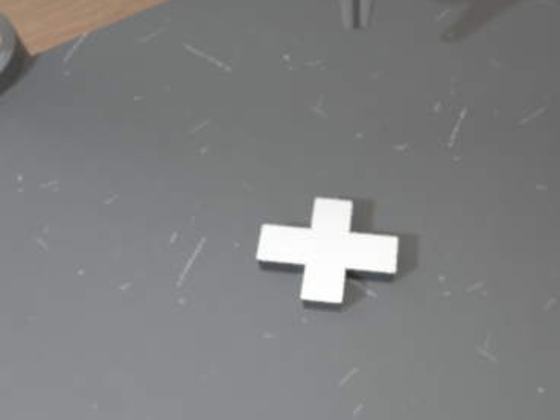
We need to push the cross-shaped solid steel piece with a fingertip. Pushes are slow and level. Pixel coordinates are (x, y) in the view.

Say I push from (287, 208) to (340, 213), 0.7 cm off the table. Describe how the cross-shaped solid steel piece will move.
It slides, and turns clockwise by about 30° (seen from above).
